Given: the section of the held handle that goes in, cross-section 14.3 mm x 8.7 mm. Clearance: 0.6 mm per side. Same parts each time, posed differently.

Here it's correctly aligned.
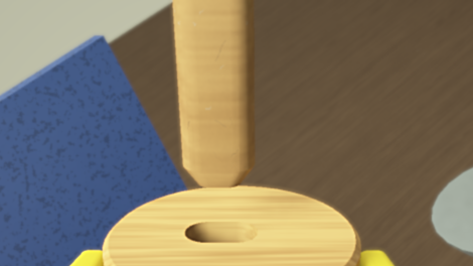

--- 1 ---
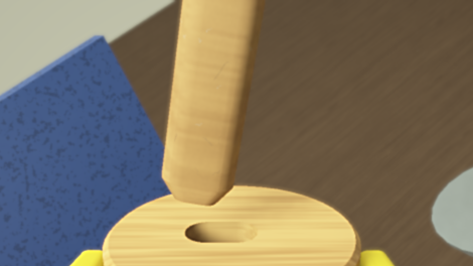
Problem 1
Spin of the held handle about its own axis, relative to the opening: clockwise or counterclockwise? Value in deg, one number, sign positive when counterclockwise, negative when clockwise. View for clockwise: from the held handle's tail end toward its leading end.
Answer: +1

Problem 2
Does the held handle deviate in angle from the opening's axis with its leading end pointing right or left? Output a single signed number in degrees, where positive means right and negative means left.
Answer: -11

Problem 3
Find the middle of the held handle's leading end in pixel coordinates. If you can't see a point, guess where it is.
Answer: (195, 199)

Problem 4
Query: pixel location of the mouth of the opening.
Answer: (221, 231)

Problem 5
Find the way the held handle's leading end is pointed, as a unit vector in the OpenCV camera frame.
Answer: [-0.18, 0.87, 0.46]

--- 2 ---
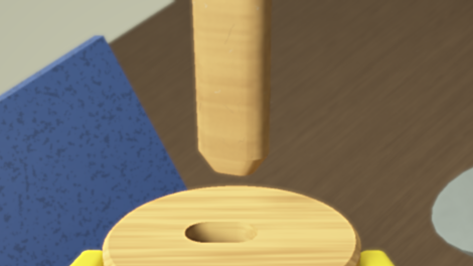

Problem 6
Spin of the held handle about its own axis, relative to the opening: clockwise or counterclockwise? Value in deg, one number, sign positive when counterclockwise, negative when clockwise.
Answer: -20

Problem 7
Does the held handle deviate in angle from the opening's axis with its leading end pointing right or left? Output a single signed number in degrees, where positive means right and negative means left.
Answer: -1

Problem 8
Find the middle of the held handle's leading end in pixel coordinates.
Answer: (234, 169)

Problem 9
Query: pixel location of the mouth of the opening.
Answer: (221, 231)

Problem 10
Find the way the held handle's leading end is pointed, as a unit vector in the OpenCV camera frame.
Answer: [-0.01, 0.86, 0.51]

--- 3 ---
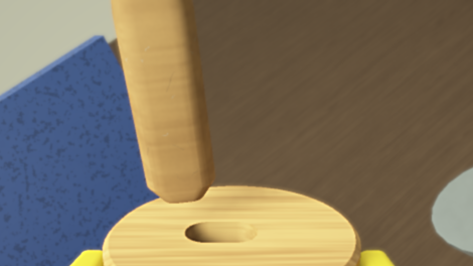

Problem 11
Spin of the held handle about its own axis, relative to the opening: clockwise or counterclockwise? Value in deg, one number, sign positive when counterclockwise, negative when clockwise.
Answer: +6

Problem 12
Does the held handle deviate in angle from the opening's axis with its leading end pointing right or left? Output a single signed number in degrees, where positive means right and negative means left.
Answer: +5

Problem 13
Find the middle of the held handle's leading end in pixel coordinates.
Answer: (184, 196)

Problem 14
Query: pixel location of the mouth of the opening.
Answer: (221, 231)

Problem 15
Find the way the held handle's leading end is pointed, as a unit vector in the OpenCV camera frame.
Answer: [0.07, 0.78, 0.62]

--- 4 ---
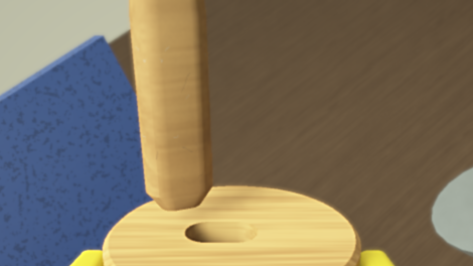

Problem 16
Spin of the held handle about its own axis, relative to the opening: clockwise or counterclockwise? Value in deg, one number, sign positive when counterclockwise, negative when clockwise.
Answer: +24

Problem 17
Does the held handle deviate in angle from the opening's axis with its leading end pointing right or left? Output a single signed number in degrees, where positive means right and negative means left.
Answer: 0

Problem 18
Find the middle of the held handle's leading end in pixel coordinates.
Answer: (181, 204)

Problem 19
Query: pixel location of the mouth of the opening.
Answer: (221, 231)

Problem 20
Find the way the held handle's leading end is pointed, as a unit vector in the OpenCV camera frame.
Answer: [0.00, 0.86, 0.51]

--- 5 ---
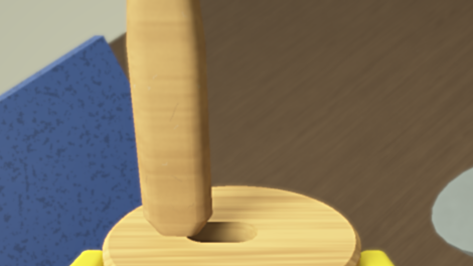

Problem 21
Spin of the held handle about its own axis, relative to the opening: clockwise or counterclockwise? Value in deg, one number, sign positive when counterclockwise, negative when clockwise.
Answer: -1

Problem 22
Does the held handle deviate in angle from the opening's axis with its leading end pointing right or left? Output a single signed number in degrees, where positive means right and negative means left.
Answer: 0

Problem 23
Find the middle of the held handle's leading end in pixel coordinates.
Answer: (179, 230)

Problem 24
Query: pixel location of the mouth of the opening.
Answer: (221, 231)

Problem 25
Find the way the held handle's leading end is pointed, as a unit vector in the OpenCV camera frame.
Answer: [0.00, 0.86, 0.51]

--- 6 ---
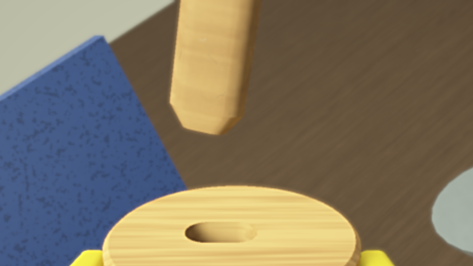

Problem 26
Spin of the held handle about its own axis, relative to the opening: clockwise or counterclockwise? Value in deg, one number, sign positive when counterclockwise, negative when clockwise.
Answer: -12

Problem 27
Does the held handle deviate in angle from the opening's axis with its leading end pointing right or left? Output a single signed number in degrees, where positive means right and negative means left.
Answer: -10

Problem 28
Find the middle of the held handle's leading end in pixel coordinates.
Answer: (204, 129)

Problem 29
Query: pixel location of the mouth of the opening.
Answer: (221, 231)

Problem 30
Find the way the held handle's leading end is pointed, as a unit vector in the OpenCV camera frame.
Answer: [-0.17, 0.90, 0.41]
